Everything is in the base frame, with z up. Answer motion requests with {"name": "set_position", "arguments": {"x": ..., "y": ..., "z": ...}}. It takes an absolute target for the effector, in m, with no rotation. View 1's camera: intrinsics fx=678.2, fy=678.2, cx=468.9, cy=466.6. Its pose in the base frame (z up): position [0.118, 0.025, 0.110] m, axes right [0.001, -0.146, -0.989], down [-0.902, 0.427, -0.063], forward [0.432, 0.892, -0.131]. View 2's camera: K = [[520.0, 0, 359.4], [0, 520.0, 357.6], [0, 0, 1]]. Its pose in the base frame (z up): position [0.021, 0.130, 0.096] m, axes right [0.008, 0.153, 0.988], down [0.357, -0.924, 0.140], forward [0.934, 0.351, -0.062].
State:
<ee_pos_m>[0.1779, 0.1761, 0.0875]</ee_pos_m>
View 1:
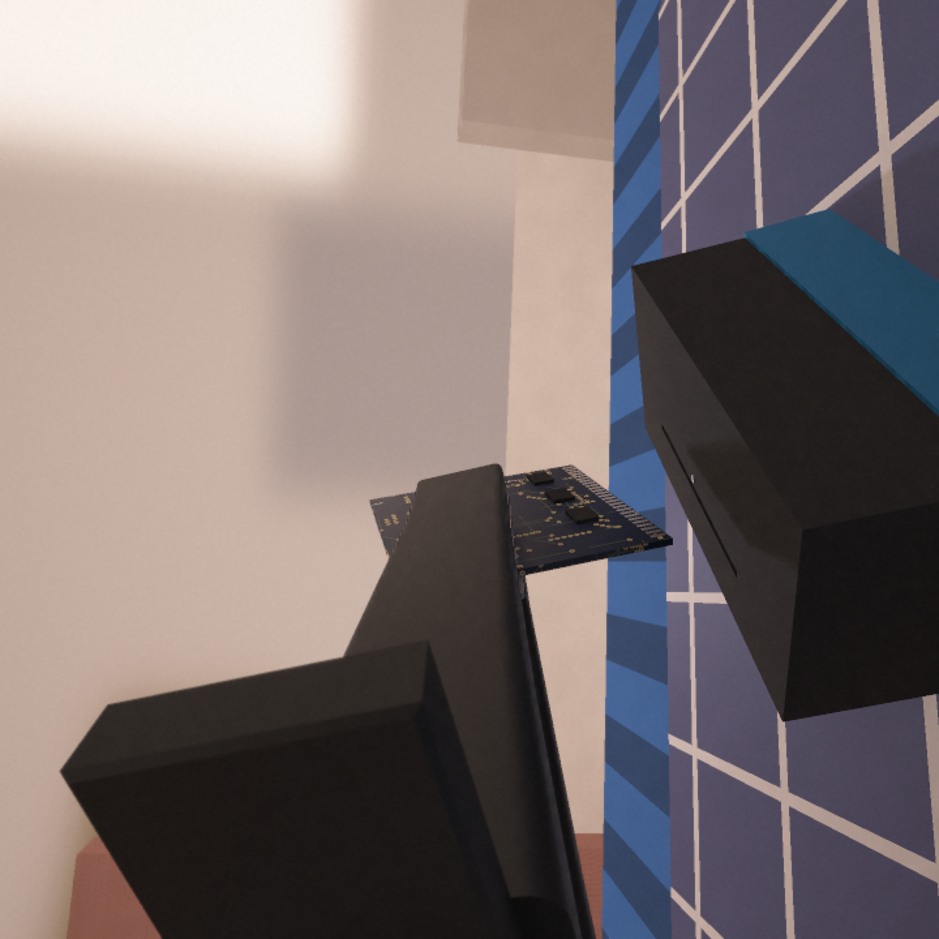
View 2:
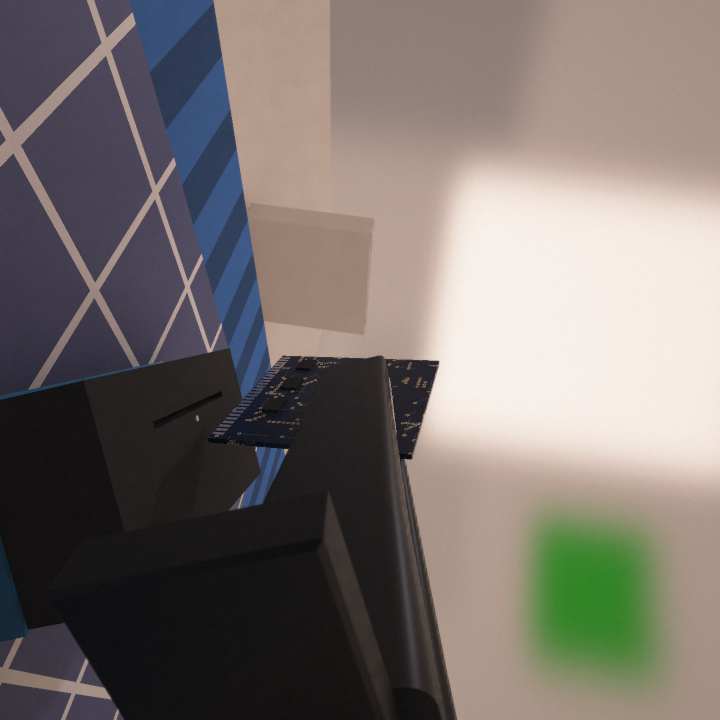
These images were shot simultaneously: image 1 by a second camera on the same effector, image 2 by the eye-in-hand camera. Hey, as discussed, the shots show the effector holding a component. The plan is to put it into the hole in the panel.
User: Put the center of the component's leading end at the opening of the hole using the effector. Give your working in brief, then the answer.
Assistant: Now at [0.1779, 0.1761, 0.0875]
Move by [0.0002, -0.0074, -0.0172]
x: 0.1779 + 0.0002 = 0.1781
y: 0.1761 - 0.0074 = 0.1687
z: 0.0875 - 0.0172 = 0.0703
Answer: {"name": "set_position", "arguments": {"x": 0.1781, "y": 0.1687, "z": 0.0703}}
